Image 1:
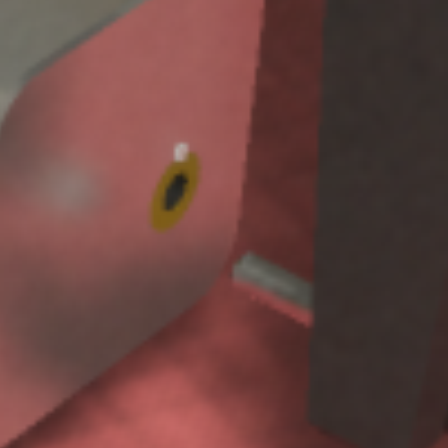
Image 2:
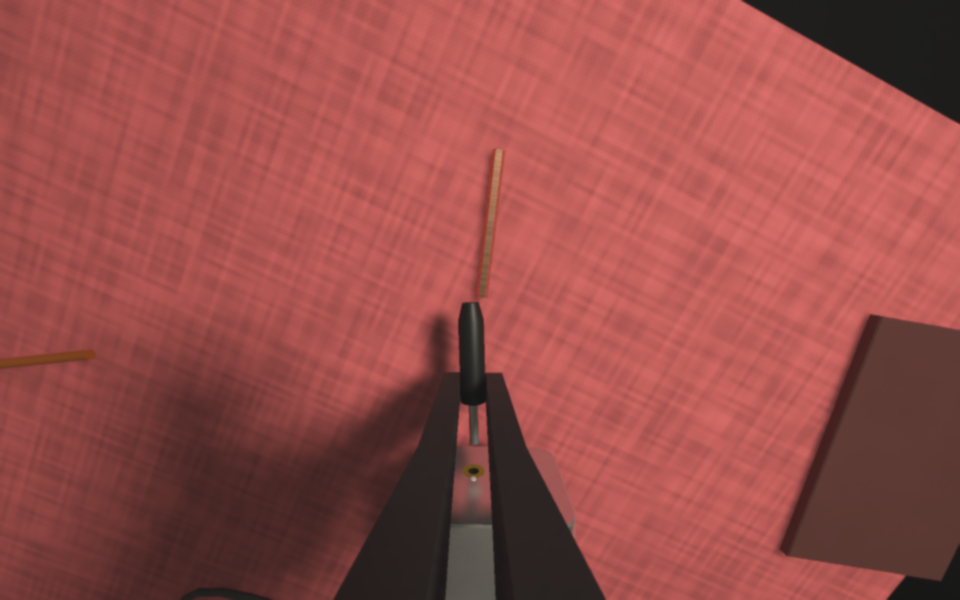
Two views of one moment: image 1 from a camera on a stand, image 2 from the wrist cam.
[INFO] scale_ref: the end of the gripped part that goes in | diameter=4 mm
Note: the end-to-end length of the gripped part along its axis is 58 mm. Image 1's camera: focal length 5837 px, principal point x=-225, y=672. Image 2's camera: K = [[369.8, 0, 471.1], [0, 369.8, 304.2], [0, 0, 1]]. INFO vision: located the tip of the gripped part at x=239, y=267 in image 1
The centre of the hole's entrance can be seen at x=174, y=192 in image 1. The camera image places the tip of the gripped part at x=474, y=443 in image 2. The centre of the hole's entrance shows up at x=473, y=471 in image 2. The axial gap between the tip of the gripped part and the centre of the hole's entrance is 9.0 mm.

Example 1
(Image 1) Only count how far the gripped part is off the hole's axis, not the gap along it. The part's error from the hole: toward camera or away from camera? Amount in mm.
Away from camera, 3 mm.
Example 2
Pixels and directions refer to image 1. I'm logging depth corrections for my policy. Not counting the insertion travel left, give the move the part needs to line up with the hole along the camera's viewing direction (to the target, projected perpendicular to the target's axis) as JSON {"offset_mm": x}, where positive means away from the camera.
{"offset_mm": -3}
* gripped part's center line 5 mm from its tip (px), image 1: x=279, y=288
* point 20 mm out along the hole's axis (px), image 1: x=332, y=266
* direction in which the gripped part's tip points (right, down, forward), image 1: [-0.80, -0.46, 0.38]
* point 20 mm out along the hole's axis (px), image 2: x=474, y=425
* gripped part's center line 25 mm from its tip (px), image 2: x=472, y=384
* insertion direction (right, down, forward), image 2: [-0.01, 0.98, 0.19]
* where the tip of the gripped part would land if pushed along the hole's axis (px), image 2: x=474, y=463
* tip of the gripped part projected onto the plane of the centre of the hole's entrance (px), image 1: x=169, y=233
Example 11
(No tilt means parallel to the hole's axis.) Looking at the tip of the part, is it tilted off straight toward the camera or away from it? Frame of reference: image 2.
Toward
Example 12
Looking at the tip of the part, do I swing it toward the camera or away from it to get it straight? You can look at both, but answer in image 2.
Away
